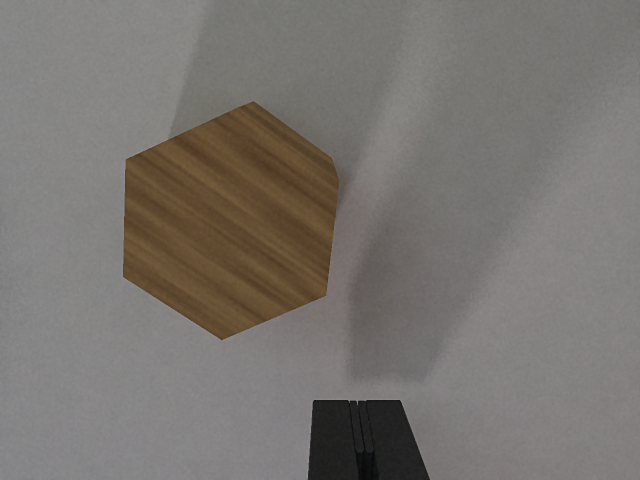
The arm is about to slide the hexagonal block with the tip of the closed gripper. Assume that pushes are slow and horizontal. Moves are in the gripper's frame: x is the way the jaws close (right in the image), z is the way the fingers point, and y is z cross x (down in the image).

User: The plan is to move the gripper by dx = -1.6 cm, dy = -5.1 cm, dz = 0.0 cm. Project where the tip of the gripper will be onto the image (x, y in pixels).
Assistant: (274, 197)

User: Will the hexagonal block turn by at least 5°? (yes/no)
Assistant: yes
